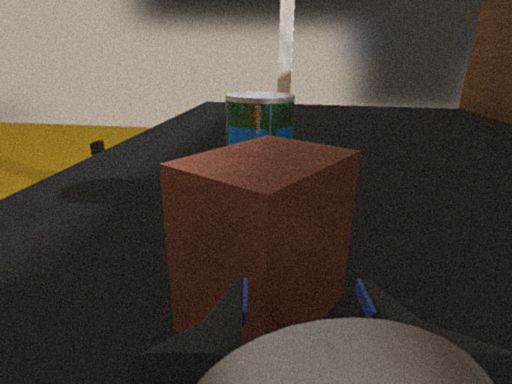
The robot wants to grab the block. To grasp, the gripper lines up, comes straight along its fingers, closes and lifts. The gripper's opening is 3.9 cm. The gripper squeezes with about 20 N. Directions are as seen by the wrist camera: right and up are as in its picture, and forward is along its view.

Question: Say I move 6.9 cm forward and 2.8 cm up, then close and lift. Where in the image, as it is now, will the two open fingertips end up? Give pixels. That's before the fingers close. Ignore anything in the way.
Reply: [251, 201] and [321, 201]

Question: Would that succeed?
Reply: No
